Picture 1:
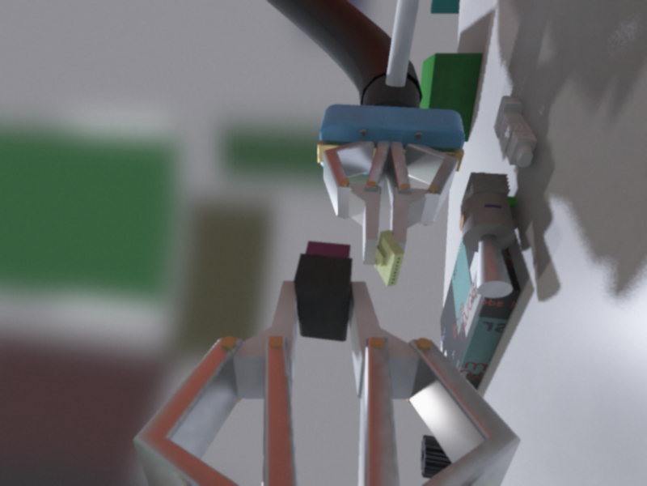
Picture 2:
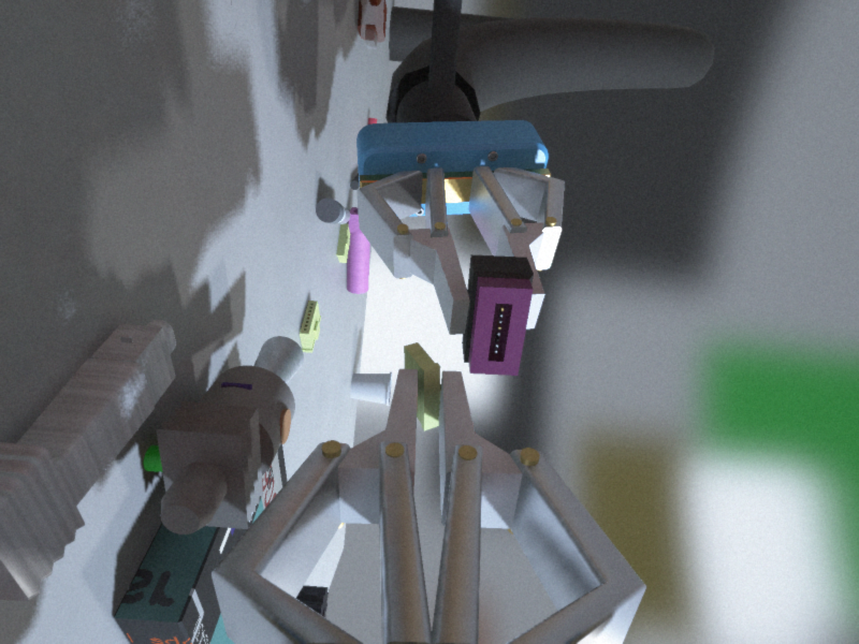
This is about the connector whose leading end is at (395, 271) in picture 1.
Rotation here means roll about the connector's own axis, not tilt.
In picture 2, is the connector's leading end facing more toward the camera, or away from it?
Away
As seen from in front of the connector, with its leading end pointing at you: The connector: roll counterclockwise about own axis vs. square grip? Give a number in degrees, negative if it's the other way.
-3
